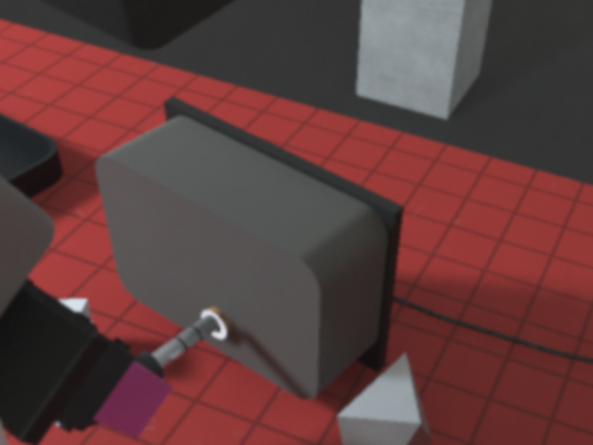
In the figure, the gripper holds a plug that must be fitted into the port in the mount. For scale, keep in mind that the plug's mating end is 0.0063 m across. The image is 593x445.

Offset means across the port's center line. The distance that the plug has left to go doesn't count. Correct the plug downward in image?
Yes

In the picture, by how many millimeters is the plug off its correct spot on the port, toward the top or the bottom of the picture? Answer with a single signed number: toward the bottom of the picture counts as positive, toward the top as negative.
-1.0 mm

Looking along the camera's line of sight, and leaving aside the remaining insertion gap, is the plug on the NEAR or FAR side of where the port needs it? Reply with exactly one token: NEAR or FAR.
NEAR

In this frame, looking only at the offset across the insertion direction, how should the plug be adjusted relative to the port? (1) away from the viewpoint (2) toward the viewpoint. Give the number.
1
